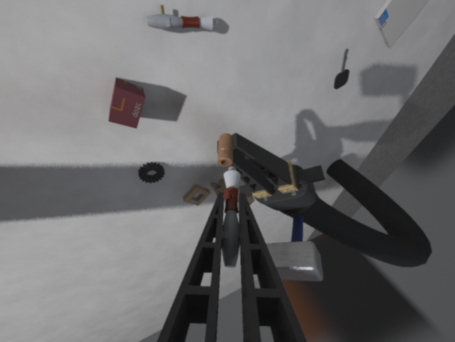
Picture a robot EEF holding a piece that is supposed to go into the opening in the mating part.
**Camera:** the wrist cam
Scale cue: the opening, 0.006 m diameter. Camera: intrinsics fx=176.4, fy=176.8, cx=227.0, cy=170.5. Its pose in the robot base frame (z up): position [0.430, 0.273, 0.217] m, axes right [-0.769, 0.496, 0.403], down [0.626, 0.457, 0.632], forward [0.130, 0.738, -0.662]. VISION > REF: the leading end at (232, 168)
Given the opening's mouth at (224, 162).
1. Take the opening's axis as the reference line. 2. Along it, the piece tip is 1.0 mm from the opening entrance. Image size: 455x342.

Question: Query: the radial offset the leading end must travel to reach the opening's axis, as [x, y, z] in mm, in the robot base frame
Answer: [1.5, -7.9, -0.8]
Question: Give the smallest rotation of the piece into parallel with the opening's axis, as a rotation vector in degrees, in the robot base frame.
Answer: [-4, 3, 3]
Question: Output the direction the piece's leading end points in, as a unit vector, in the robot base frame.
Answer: [-0.45, 0.09, -0.89]
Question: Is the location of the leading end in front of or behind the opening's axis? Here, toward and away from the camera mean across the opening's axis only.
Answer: behind
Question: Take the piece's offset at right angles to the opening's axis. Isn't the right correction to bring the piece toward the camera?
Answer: Yes
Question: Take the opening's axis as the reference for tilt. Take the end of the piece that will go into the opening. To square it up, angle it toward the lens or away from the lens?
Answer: Toward the lens
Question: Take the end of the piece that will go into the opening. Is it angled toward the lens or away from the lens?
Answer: Away from the lens
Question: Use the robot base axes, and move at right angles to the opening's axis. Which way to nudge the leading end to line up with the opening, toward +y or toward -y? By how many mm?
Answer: -y, 7.9 mm
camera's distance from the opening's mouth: 12.5 cm
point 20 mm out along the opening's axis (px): (223, 188)
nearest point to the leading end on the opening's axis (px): (224, 163)
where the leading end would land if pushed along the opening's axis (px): (232, 167)
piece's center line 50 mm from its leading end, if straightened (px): (230, 240)
